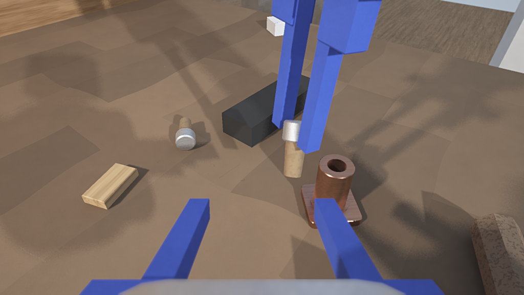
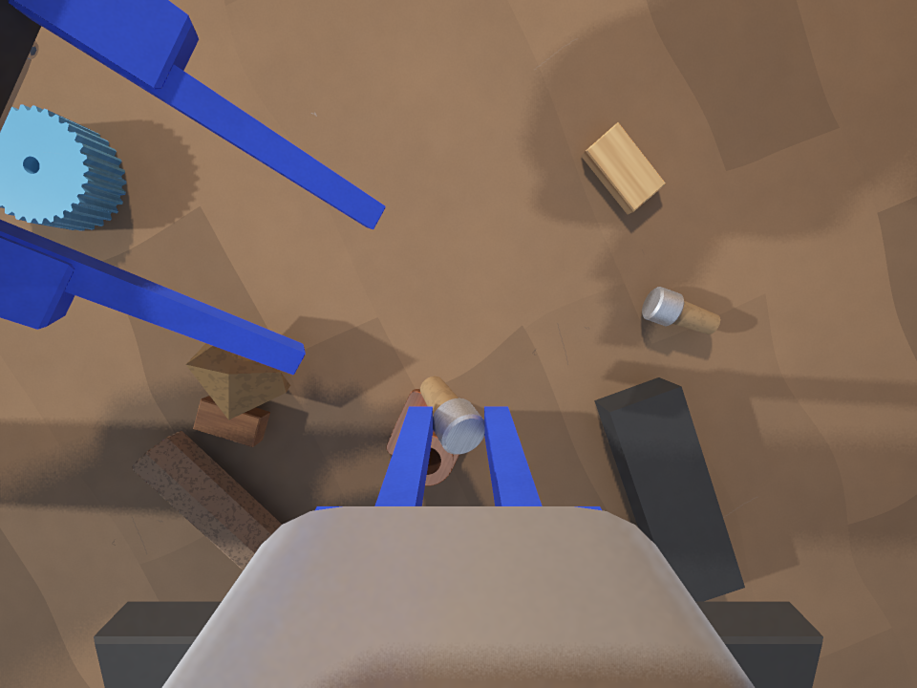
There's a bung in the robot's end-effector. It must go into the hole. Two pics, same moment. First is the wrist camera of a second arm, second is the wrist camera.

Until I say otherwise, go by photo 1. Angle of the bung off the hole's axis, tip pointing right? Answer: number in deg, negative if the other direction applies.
3
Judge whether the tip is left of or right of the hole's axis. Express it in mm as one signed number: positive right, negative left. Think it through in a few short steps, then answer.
Tip at [292, 175], hole at [337, 165]
Gap along the axis ≈ 4.2 mm
Pushed straight in, it lands at [291, 180]
Its miss has a component of 42.1 px left
Scale that way ≈ 1.65 px/mm
Offset = 42.1 / 1.65 = 25.5 mm
So: -25.5
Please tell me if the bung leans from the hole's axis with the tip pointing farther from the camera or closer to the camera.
Closer
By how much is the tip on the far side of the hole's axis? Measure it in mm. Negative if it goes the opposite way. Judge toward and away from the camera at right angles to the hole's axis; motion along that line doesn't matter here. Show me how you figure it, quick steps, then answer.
Photo 1: tip at [292, 175], hole at [337, 165]
Photo 2: tip at [432, 387], hole at [426, 460]
Let g be the gap along the axis, d the offset away from photo 1's camera, and s the offset to the right in photo 1
s ≈ -25.5 mm
In photo 1 it looks -11.6 mm out along the axis: 0.76 g + 0.65 d + 0.05 s = -11.6
In photo 2 it looks -3.4 mm across the axis (right is positive): 0.84 d - 0.54 s = -3.4
Solving: g = 3.9 mm, d = -20.4 mm
So: -20.4
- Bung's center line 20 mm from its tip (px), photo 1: [296, 141]
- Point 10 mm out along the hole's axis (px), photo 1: [339, 153]
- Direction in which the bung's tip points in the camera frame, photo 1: [-0.10, 0.99, 0.14]
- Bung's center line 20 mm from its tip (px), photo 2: [451, 415]
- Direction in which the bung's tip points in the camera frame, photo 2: [-0.41, -0.43, 0.81]
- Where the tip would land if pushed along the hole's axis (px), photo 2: [432, 384]
